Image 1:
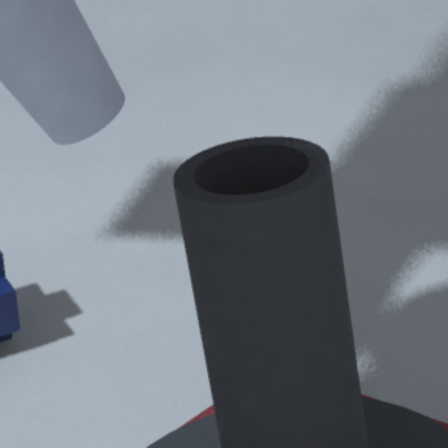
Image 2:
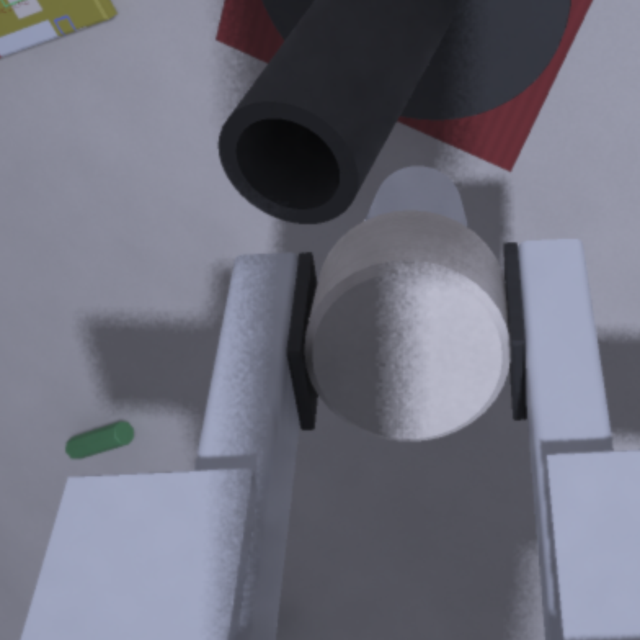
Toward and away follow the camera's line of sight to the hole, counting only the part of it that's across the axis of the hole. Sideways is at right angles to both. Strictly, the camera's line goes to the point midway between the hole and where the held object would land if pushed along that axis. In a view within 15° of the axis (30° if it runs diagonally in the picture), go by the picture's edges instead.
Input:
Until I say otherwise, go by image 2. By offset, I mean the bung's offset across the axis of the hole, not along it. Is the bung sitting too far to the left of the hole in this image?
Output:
No
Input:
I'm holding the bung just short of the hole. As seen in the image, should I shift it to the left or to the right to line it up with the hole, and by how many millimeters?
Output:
To the left, 20.1 mm
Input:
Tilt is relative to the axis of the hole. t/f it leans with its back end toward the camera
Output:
true
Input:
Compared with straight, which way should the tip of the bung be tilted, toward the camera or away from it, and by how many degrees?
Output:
Toward the camera, 21°
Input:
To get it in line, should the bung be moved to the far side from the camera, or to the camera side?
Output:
To the far side from the camera, 13.3 mm.
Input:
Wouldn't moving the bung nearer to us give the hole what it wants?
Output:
No
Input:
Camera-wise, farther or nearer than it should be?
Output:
Nearer
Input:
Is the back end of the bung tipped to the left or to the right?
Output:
right
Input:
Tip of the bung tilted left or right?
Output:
Left
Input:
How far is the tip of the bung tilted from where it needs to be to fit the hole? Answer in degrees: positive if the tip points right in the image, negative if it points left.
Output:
-6°
